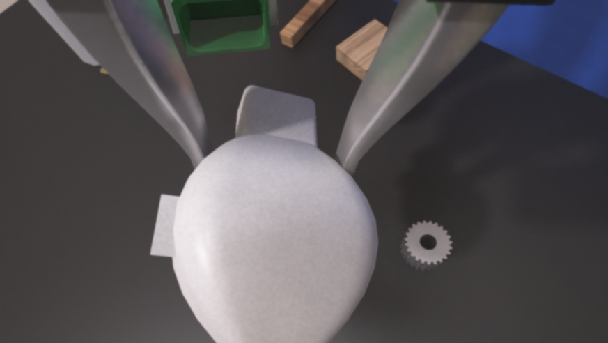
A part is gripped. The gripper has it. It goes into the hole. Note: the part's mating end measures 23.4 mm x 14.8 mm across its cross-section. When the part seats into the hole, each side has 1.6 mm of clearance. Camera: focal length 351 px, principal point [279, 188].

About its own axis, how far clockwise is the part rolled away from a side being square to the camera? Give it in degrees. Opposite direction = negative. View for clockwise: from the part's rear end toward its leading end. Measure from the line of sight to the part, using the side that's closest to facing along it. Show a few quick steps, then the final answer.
Across its leading end, its midline runs from [242, 99] to [306, 113]
Square to the camera, that would run from [242, 105] to [309, 107]
So it's rolled about 17° clockwise
Answer: 17

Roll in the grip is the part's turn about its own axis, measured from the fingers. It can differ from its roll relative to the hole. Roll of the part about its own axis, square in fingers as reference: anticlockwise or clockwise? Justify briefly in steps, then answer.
Across its leading end, its midline runs from [242, 99] to [306, 113]
Square in the fingers, that would run from [242, 105] to [309, 107]
So it's rolled about 17° clockwise
Answer: clockwise

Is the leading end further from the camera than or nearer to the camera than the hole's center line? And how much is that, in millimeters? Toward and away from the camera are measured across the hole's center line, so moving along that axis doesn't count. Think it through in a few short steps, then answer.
Leading end at [275, 106], hole at [224, 26]
Gap along the axis ≈ 27.4 mm
Pushed straight in, it lands at [267, 47]
Its miss has a component of 24.4 px further from the camera
Scale that way ≈ 2.38 px/mm
Offset = 24.4 / 2.38 = 10.3 mm
Answer: further, 10.3 mm

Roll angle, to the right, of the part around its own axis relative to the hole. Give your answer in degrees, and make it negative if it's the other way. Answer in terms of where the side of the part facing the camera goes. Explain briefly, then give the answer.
Across its leading end, its midline runs from [242, 99] to [306, 113]
Matched to the hole, that would run from [242, 106] to [309, 106]
So it's rolled about 18° to the right
Answer: 18
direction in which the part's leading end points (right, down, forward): [0.01, -0.88, 0.47]
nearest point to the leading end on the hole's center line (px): [228, 88]
